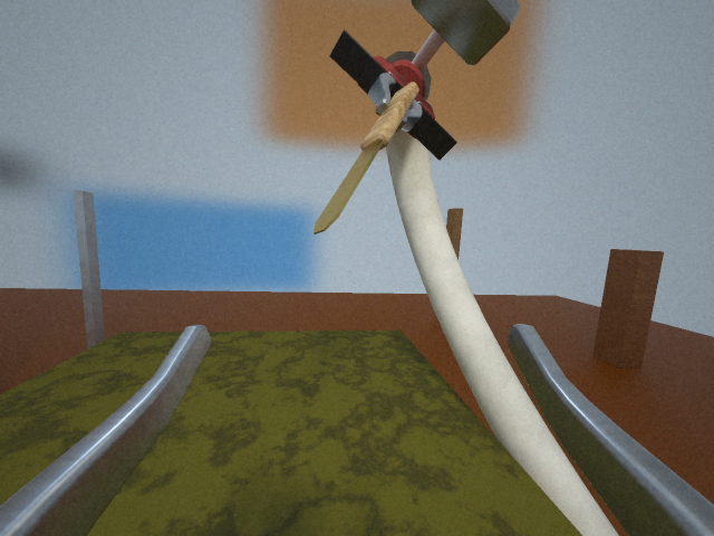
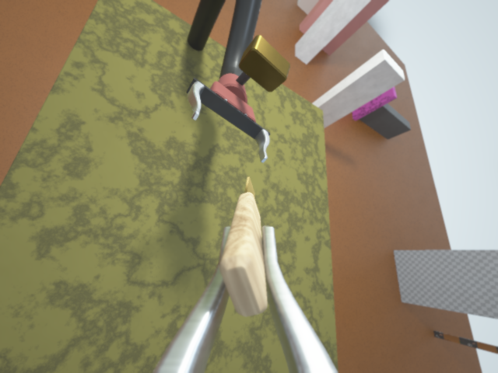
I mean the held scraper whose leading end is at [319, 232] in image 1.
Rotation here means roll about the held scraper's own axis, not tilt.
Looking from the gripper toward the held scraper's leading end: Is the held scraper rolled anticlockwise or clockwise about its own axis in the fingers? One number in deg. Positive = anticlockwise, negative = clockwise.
+17
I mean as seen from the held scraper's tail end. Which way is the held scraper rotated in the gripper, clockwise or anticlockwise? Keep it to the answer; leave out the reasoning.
Anticlockwise
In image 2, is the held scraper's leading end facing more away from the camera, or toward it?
Away
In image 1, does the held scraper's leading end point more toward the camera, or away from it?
Toward
